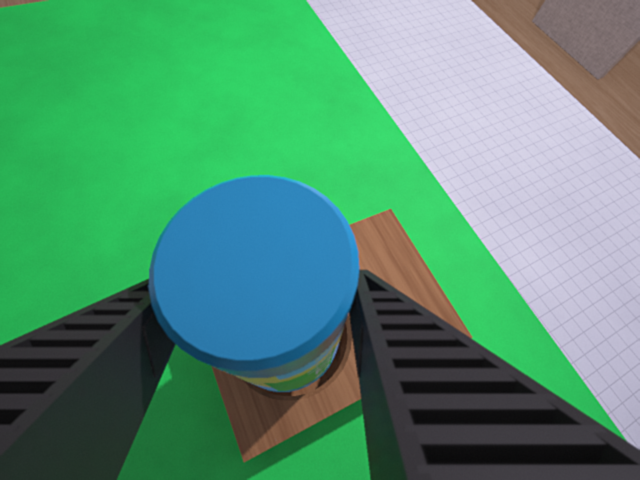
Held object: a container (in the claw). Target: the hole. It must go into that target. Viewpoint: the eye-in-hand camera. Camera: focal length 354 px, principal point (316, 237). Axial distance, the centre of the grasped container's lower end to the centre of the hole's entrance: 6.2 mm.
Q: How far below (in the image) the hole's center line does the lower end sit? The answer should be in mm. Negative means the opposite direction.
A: 2.7
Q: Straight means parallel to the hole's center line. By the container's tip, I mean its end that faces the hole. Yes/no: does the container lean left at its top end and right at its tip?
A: yes
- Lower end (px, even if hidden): (285, 335)
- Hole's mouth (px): (290, 332)
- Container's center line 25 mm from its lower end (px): (280, 323)
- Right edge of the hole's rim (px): (348, 333)
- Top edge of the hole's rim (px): (292, 276)
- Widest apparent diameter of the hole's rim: 119 px
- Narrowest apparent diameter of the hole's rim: 117 px
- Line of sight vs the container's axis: 12°
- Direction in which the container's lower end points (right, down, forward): [0.00, 0.44, 0.90]
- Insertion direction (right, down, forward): [-0.10, 0.44, 0.89]
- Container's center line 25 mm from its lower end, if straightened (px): (286, 323)
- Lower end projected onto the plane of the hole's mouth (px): (285, 337)
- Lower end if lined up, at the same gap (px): (290, 329)
